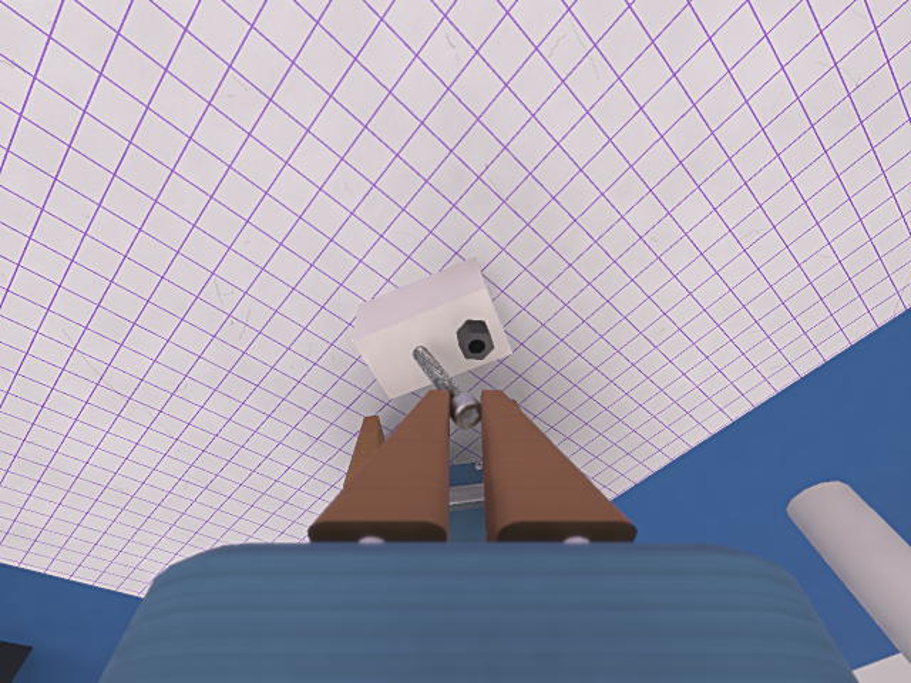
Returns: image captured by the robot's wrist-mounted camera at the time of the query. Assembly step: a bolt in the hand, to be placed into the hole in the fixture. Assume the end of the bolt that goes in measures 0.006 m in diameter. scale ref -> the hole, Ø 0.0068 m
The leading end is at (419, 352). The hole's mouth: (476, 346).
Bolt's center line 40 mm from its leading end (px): (463, 408)
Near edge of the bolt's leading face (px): (417, 345)
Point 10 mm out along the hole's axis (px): (480, 362)
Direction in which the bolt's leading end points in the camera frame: [-0.39, -0.38, 0.84]
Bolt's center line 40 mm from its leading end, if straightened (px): (423, 432)
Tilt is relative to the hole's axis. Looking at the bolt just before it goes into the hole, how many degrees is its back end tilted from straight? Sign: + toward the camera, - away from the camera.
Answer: +7°
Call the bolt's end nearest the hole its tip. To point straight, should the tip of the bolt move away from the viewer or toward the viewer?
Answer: toward
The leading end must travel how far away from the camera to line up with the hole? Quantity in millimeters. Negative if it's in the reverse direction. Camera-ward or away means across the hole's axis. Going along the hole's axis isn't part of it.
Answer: 4.7
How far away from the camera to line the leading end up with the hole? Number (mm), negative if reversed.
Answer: 4.7
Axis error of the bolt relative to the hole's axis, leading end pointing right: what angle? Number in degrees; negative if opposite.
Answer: -18
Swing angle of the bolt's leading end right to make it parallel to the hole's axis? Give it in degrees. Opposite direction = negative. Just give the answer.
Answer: 18
